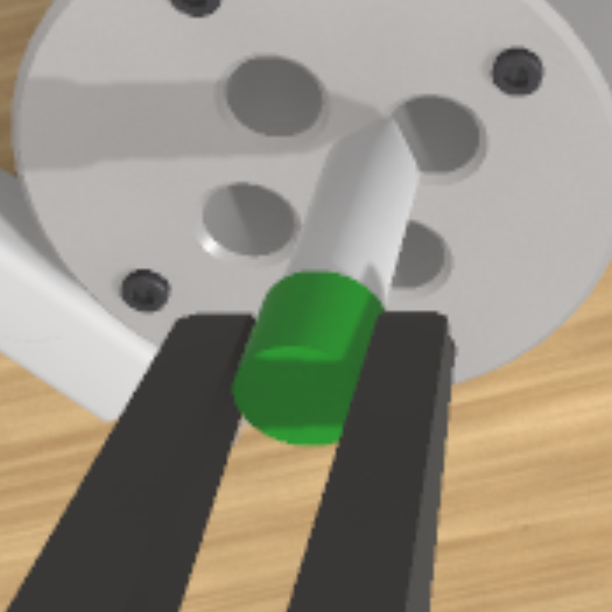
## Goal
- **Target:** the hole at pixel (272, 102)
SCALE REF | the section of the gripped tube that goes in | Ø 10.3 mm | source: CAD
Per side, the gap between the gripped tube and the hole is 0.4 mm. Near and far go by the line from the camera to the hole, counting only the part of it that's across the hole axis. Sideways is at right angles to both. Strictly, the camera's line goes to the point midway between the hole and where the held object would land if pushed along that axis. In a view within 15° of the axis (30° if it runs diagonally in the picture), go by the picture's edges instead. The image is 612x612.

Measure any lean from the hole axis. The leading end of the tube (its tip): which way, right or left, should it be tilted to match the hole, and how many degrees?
Left, 3°
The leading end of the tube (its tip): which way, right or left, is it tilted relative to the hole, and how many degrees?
Right, 3°
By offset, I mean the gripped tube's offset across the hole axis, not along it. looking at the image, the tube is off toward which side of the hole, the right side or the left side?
the right side
